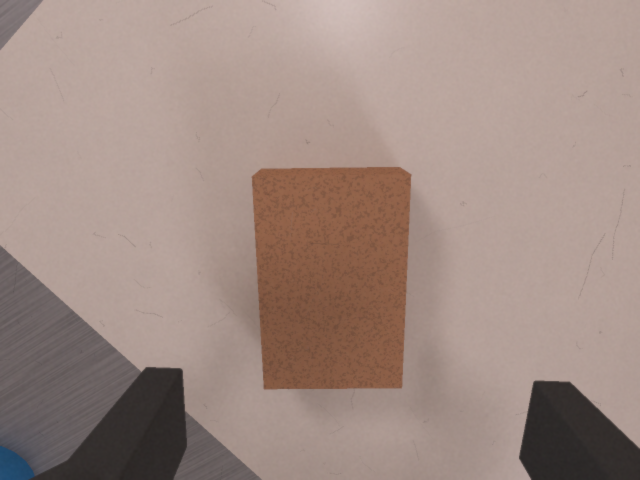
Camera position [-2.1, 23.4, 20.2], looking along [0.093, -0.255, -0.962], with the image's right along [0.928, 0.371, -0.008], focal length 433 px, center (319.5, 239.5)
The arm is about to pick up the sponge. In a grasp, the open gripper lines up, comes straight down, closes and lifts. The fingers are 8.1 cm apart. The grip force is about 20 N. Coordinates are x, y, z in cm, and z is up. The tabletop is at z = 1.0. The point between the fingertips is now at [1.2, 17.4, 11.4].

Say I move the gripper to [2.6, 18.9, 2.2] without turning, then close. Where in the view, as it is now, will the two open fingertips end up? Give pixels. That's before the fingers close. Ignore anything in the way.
[292, 255] and [477, 262]

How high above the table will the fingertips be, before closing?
1.2 cm

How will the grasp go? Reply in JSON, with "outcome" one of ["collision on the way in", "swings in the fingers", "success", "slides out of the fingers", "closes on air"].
{"outcome": "collision on the way in"}

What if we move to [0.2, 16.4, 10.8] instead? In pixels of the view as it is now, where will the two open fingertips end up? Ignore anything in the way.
[147, 409] and [463, 420]

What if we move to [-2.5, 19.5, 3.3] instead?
[175, 204] and [378, 211]
